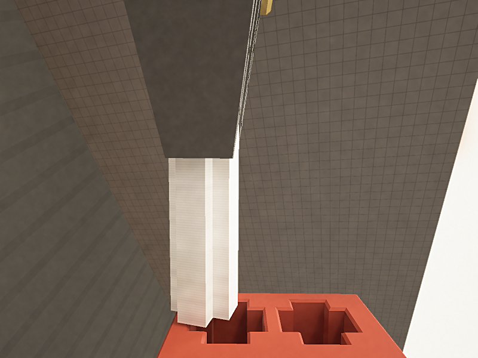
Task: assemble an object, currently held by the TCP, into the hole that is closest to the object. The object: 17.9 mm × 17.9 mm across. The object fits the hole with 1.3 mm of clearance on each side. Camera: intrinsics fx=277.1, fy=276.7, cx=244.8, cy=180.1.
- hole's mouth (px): (228, 318)
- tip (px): (204, 307)
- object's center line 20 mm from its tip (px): (204, 242)
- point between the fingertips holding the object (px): (206, 158)
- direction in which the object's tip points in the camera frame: [-0.01, 1.00, 0.09]
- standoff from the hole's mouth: 0.9 mm
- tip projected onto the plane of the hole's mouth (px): (204, 310)
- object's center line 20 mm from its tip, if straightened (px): (204, 242)
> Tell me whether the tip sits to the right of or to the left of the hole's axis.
left
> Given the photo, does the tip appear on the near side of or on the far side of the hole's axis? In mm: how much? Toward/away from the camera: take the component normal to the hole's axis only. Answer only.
far side, 4.6 mm
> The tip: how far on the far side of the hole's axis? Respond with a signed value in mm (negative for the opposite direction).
4.6
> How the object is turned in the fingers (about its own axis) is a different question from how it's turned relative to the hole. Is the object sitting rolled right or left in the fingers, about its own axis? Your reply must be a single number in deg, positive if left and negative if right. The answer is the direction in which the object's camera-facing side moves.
15
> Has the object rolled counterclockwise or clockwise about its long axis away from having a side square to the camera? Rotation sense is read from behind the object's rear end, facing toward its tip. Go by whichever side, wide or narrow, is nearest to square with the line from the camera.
clockwise
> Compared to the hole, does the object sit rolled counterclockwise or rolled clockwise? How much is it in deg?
clockwise, 15 degrees
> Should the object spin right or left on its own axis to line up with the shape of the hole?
right
